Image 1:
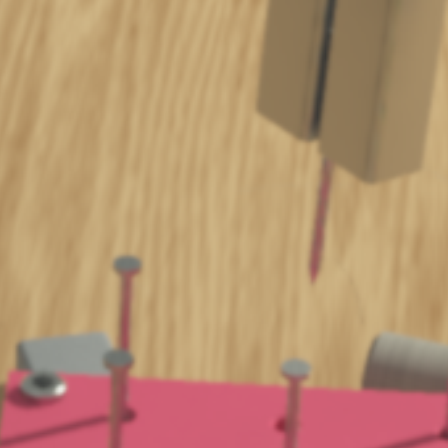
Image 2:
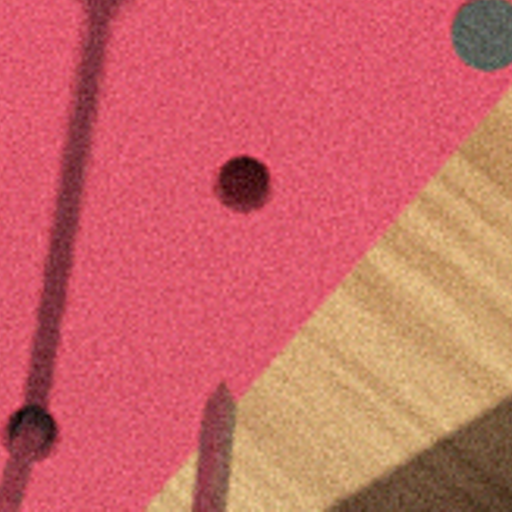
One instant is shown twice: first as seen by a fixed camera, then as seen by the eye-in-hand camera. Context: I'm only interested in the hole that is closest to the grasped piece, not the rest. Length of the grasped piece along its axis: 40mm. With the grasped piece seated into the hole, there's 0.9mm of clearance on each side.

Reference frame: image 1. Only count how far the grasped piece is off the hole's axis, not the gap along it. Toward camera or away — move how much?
2 mm toward the camera.

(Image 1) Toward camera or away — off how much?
2 mm away from the camera.

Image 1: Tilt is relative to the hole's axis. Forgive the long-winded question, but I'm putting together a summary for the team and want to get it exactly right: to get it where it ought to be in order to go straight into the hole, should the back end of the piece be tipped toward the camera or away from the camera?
Toward

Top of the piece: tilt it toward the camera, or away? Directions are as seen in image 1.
Toward

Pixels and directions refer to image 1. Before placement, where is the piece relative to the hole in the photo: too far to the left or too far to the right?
It's too far to the right.

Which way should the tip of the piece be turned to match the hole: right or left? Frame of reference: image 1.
Right

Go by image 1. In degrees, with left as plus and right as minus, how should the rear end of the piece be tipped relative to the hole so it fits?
+3°

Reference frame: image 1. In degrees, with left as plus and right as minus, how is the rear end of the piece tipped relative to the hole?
-3°
